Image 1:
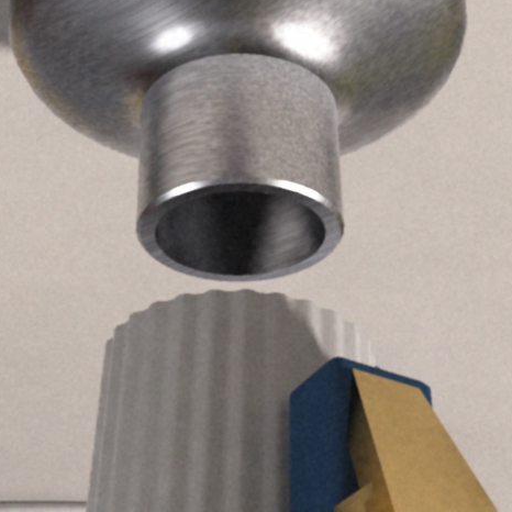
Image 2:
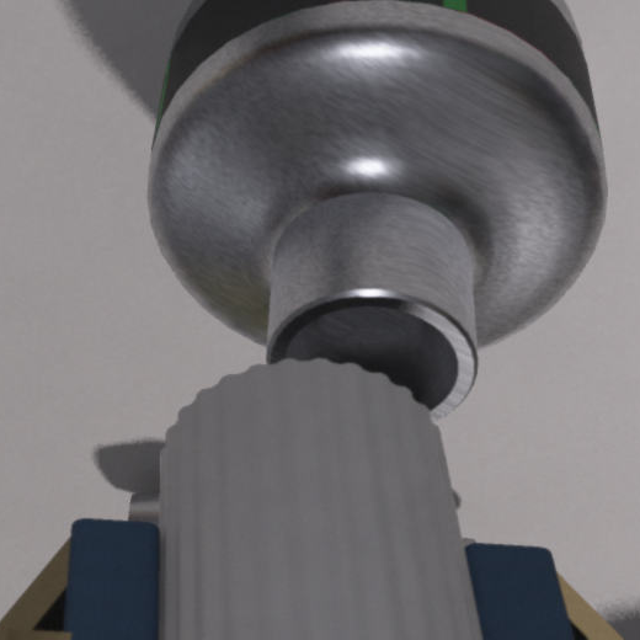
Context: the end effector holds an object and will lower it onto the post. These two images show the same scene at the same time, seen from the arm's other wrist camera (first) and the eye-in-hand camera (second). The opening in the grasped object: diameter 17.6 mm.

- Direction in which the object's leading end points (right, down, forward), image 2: [0.05, -0.58, 0.82]

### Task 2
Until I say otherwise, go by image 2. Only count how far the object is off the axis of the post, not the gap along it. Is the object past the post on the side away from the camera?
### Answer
Yes
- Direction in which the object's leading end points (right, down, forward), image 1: [0.02, -0.77, 0.64]
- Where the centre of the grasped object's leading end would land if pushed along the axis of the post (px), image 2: (304, 380)

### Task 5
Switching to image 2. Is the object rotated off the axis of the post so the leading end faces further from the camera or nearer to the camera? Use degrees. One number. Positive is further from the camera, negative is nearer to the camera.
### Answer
4
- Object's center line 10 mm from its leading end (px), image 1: (235, 479)
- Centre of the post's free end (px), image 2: (370, 368)
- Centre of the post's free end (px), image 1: (240, 236)
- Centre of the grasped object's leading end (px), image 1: (239, 364)
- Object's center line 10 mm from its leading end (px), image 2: (310, 563)
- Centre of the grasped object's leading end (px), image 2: (301, 464)

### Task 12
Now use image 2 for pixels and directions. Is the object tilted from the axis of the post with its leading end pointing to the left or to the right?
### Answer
Left

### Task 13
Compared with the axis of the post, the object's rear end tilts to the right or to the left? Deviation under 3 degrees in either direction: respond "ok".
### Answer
Right
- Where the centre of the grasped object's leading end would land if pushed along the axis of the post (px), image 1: (238, 268)
